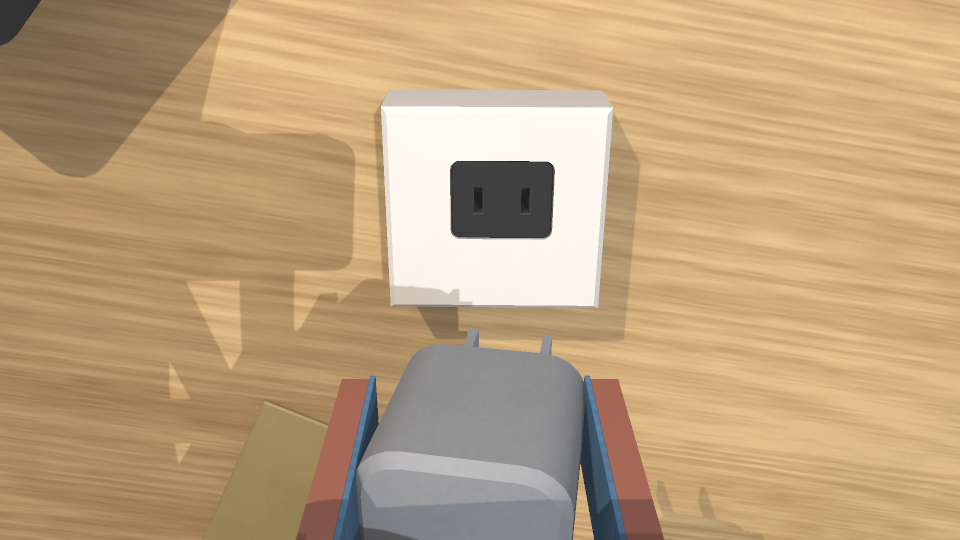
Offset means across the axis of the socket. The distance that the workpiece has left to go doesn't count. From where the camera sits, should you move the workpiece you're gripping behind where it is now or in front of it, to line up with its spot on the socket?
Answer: Behind
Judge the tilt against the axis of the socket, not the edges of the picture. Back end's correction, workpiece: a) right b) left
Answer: a
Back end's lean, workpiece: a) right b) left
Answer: b
